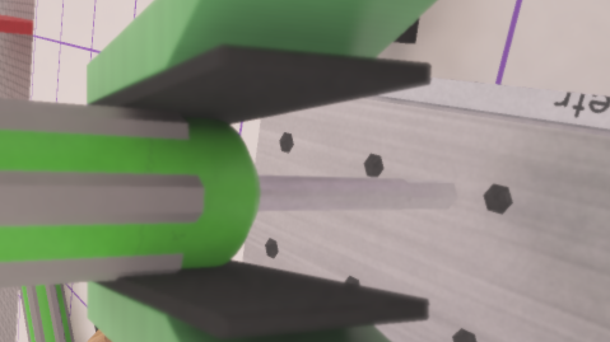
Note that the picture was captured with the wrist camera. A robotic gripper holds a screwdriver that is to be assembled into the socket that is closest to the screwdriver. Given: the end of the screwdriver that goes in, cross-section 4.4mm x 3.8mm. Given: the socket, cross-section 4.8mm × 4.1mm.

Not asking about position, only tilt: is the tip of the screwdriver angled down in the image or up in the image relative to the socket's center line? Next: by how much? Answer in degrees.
down, 2 degrees
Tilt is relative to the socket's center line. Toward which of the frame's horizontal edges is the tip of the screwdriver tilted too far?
Toward the bottom edge
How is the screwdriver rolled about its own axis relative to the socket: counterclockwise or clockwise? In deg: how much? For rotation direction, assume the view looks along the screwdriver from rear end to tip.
counterclockwise, 2 degrees
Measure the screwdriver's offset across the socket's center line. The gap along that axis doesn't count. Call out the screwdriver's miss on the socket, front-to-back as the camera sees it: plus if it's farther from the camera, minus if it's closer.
+3.1 mm
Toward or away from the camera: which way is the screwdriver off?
Away from the camera
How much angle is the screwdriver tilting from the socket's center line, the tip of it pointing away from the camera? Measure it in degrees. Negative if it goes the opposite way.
+1
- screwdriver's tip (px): (446, 194)
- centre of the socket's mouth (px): (497, 198)
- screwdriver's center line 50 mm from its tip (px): (144, 192)
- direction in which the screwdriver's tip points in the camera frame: [0.87, 0.00, 0.48]
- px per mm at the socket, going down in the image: 6.8
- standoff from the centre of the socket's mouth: 7.3 mm
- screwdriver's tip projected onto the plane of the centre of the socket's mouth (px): (477, 192)
